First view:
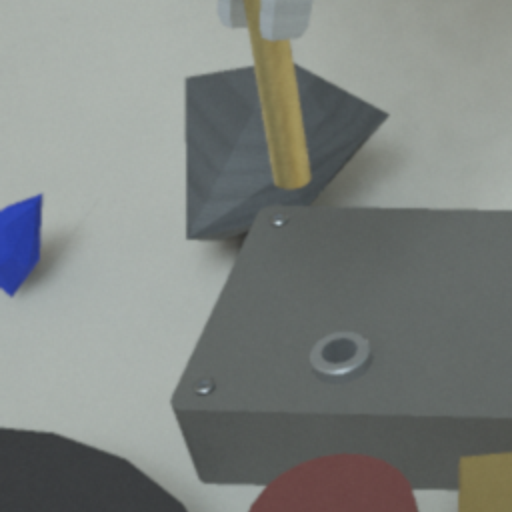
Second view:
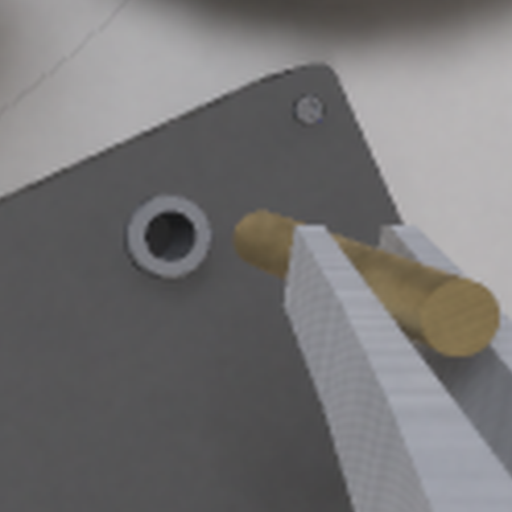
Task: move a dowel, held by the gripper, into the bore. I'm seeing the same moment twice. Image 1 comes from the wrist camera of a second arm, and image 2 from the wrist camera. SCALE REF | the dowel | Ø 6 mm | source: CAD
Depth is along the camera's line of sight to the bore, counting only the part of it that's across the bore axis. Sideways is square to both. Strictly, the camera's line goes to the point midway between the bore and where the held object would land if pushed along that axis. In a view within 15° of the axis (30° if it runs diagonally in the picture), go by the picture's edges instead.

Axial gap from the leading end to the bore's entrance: 40.8 mm
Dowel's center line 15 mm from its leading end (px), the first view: (280, 101)
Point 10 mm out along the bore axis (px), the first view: (329, 312)
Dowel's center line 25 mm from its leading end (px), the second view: (332, 267)
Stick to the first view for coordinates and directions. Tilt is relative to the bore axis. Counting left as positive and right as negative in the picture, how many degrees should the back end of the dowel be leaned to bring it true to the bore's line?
4°
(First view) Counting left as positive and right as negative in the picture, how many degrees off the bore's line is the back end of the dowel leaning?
-4°
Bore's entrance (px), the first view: (339, 350)
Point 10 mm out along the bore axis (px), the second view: (187, 237)
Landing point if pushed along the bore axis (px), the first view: (335, 350)
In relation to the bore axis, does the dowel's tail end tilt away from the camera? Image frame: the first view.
Yes
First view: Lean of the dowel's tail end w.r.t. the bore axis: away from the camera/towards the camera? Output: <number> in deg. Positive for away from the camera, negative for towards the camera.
4
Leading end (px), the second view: (260, 238)
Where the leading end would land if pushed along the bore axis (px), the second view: (176, 233)
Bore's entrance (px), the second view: (170, 236)
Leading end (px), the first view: (292, 179)
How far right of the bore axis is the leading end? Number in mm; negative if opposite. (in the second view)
0.8
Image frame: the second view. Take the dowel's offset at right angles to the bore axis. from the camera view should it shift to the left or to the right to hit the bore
to the left
